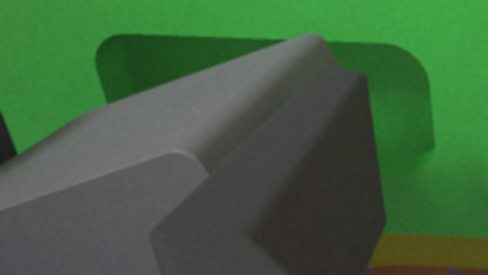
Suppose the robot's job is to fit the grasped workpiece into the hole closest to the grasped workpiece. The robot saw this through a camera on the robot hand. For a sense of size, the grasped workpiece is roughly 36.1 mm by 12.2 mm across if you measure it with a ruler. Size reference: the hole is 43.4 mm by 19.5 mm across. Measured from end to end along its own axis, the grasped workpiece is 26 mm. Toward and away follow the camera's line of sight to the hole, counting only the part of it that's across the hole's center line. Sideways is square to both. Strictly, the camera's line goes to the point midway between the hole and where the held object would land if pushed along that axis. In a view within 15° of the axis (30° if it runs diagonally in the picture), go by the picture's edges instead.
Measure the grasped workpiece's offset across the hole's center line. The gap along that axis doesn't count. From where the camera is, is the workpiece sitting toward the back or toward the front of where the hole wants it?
back
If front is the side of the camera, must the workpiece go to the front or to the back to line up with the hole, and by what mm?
To the front, 4.1 mm.
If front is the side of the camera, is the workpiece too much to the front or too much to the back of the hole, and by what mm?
Too much to the back, 4.1 mm.
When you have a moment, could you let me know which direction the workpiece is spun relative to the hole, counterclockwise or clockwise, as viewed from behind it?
Counterclockwise
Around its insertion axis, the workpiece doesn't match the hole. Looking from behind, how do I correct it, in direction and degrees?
Clockwise by 21°
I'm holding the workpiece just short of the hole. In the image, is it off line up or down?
up
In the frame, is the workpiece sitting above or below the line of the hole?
Above
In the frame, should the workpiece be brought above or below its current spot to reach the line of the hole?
Below
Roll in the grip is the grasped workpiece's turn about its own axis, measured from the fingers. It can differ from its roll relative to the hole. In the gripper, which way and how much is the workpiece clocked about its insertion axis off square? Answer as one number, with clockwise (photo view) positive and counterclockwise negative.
-21°
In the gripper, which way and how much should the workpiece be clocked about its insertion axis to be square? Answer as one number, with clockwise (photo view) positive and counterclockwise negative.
21°
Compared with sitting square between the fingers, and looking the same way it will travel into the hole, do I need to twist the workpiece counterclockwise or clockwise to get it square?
clockwise
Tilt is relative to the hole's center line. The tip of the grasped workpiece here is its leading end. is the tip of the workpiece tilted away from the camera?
yes
